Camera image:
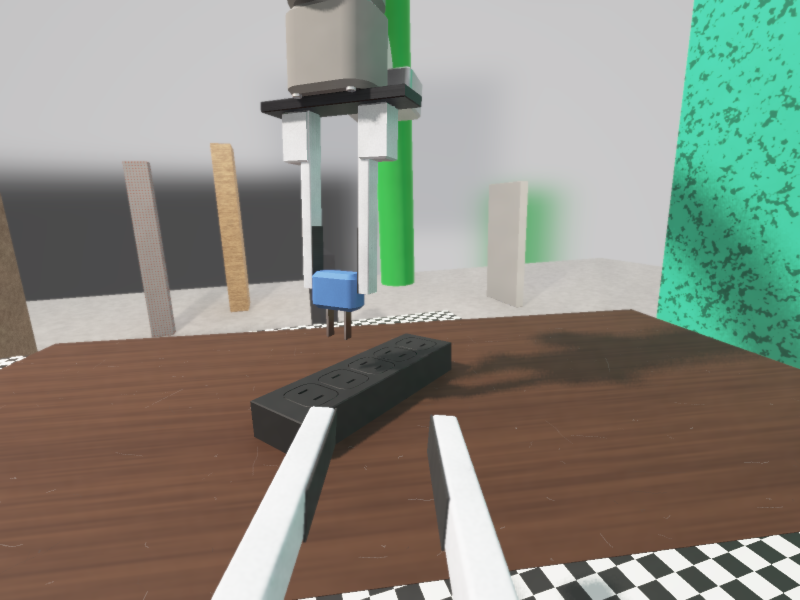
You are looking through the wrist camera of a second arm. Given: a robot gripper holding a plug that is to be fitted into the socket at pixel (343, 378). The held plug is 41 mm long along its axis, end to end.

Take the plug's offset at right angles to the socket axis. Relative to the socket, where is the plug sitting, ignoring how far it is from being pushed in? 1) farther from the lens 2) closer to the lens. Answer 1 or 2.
1
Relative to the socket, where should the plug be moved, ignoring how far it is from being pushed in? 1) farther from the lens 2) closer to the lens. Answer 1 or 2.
2
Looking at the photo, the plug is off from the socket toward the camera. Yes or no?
No
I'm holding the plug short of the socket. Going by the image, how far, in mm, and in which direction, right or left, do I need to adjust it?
1.2 mm, right
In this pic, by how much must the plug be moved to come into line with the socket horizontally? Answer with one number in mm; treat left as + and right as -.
-1.2 mm
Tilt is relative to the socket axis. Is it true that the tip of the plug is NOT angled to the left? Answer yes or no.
no
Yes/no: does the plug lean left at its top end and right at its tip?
no
